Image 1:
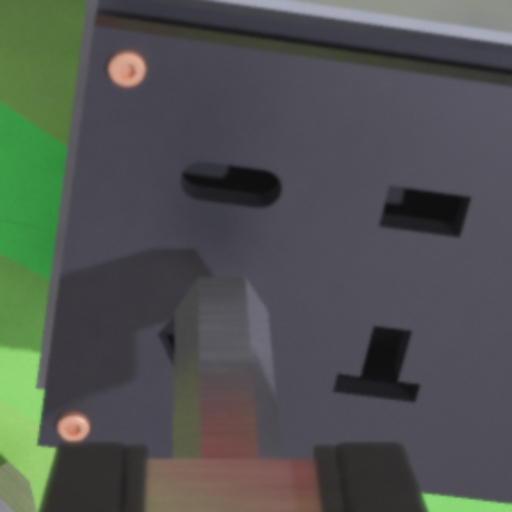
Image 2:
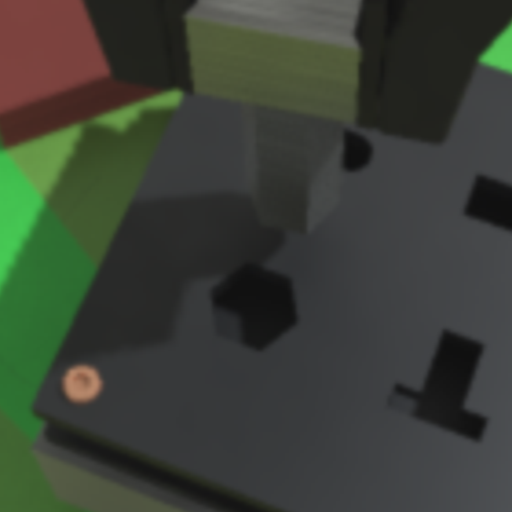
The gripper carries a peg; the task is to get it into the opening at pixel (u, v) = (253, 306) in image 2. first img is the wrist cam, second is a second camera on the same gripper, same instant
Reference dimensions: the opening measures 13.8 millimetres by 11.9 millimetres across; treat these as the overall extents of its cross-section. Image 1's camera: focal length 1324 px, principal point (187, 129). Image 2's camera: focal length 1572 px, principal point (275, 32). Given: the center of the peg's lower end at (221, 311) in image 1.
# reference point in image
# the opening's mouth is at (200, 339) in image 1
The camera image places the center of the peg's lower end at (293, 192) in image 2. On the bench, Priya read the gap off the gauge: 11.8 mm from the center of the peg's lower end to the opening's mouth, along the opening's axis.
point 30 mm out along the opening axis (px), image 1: (202, 467)
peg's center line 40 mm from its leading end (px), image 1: (229, 502)
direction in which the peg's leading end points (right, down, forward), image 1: [0.00, -0.45, 0.89]
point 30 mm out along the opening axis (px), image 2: (248, 222)
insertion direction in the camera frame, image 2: [0.01, 0.51, 0.86]
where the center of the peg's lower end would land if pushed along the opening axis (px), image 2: (293, 225)
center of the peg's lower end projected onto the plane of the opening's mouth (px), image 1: (219, 267)
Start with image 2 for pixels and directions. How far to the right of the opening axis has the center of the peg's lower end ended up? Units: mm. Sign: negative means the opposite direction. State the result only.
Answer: +6.2
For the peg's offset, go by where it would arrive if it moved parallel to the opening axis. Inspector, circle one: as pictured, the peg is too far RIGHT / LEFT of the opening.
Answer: Right
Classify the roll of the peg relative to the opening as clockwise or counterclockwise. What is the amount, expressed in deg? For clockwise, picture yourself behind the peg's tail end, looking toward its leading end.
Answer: counterclockwise, 9°
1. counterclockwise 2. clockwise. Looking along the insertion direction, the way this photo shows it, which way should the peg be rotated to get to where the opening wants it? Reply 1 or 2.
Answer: 2
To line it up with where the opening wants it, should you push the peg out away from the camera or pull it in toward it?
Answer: Pull in
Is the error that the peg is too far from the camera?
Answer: Yes
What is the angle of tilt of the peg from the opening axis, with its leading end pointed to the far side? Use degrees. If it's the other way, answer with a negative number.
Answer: 0
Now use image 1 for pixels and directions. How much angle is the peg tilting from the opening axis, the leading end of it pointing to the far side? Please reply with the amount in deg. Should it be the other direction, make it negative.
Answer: 0
